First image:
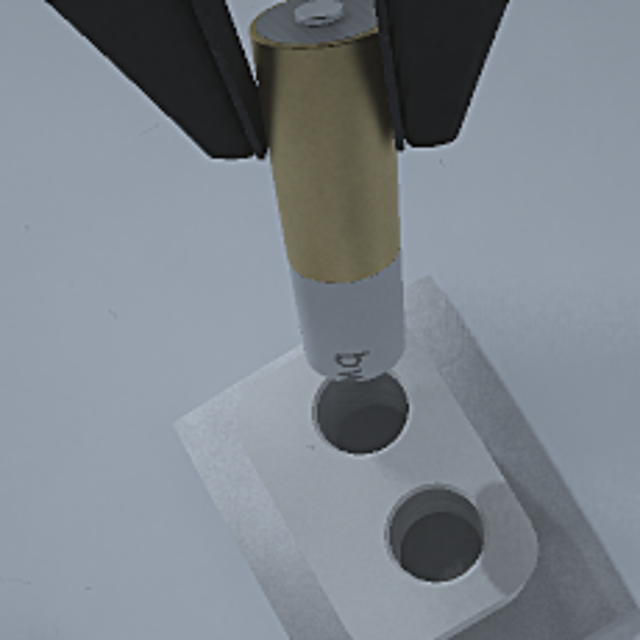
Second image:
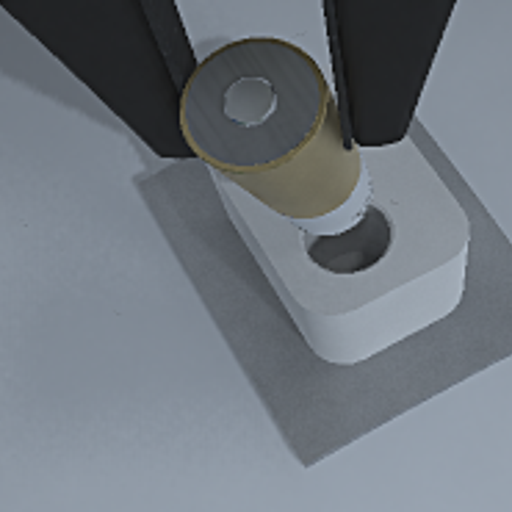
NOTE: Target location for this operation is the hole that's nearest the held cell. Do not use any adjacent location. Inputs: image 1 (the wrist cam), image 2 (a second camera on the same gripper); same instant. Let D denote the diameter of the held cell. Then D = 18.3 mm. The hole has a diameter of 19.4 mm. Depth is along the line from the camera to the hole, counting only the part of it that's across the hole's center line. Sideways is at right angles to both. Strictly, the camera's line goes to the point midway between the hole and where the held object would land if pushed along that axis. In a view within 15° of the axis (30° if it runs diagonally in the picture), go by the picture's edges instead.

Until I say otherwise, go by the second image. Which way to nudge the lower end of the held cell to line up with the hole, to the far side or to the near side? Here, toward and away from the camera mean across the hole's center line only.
far side

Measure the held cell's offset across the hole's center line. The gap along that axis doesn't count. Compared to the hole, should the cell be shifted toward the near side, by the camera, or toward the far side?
Toward the far side, 3.8 mm.

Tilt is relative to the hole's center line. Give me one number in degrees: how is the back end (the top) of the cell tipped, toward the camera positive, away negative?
+21°

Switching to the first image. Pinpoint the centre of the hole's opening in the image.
[361, 409]

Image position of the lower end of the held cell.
[354, 345]

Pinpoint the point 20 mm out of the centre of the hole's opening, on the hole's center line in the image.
[348, 377]

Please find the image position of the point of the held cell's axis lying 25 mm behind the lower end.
[342, 240]

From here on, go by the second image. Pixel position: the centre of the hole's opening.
[346, 233]

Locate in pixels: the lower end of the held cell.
[326, 191]

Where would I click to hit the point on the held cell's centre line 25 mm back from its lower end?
[305, 165]

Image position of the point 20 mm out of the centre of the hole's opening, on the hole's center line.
[338, 187]

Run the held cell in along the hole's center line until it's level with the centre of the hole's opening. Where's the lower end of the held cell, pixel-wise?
[337, 249]

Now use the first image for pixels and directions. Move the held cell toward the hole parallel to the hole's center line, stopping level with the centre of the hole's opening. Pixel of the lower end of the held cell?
[371, 389]

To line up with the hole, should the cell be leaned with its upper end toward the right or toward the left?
Its upper end should be leaned toward the left.

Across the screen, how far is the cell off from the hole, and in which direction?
3.3 mm to the right
